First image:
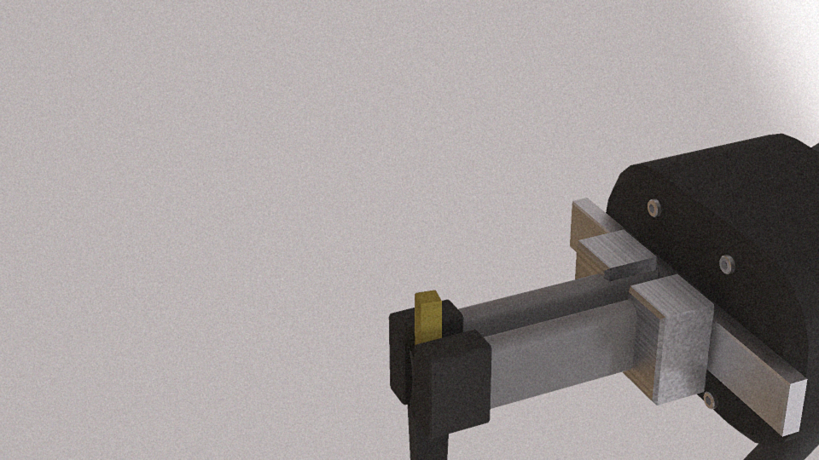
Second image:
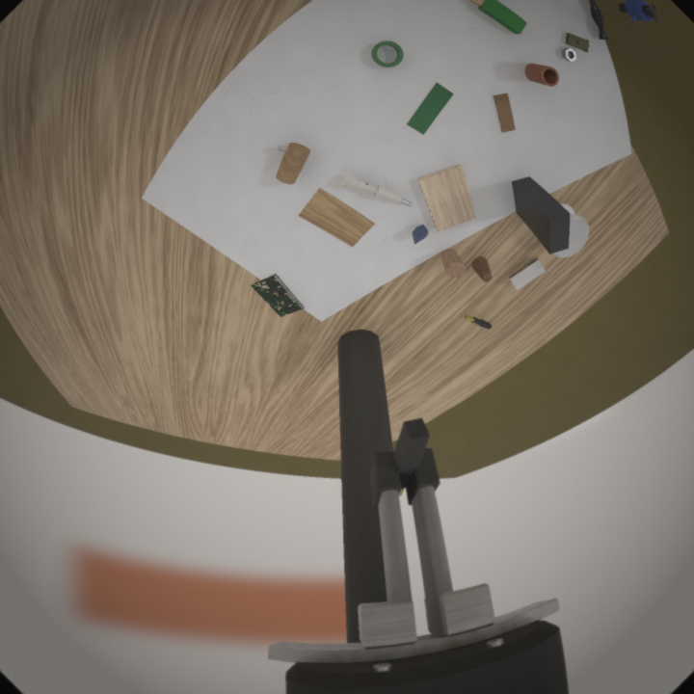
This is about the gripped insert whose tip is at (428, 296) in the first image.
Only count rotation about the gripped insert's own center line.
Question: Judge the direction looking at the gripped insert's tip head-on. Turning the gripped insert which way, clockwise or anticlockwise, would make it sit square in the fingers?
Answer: anticlockwise
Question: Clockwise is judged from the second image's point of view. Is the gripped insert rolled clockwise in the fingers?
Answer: no
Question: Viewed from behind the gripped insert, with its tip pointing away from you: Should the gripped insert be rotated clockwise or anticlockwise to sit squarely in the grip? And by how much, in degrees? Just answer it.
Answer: clockwise, 9°
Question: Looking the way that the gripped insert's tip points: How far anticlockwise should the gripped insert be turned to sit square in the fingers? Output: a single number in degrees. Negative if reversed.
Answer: -9
